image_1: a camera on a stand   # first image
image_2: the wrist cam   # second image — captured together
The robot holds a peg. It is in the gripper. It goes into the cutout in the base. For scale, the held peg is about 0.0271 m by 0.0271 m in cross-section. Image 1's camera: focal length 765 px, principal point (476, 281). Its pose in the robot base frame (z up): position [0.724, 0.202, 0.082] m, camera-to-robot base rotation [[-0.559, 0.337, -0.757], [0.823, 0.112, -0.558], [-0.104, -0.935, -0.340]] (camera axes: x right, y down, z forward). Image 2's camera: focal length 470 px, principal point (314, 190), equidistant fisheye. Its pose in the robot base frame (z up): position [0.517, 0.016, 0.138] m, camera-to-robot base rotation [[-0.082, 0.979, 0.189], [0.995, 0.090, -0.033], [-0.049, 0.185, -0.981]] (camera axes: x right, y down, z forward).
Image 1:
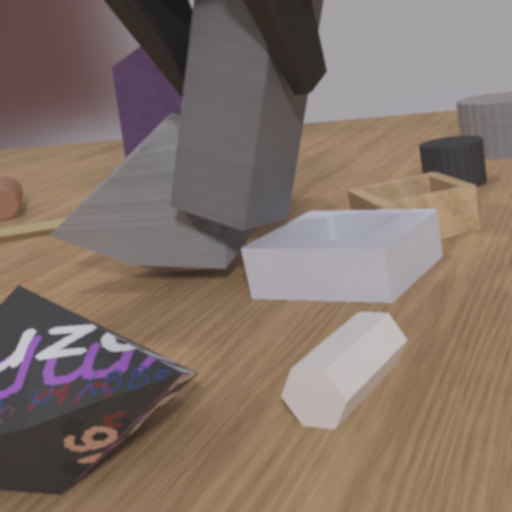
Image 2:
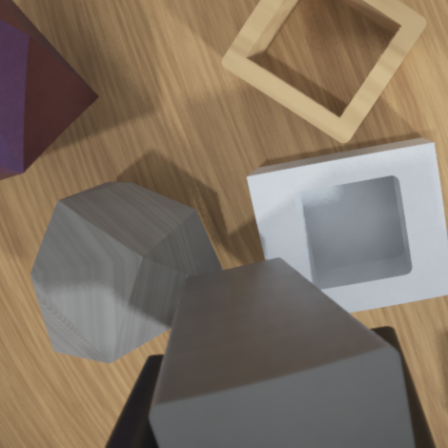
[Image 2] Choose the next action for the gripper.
Tilt the peg's back end 13° left and 15° to the far side, pivoting on its tip. Move the peg 24 mm right and 26 mm to the near side. Then slide it straight in.
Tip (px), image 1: (231, 211)
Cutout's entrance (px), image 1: (345, 227)
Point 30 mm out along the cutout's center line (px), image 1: (329, 136)
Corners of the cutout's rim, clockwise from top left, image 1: (285, 240), (328, 215), (400, 214), (364, 240)
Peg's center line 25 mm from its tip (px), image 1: (241, 135)
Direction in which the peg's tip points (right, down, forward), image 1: [-0.23, 0.93, 0.30]
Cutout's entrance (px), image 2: (354, 234)
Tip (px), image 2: (244, 316)
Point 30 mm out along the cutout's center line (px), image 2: (359, 274)
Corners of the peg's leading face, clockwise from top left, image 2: (182, 278), (283, 256), (304, 350), (208, 374)
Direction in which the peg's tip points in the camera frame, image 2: [-0.22, 0.01, 0.97]
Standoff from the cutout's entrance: 10 mm
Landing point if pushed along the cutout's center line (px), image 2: (251, 301)
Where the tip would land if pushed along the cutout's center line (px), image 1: (237, 240)

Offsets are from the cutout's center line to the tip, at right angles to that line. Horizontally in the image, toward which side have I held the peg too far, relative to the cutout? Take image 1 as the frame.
The left.
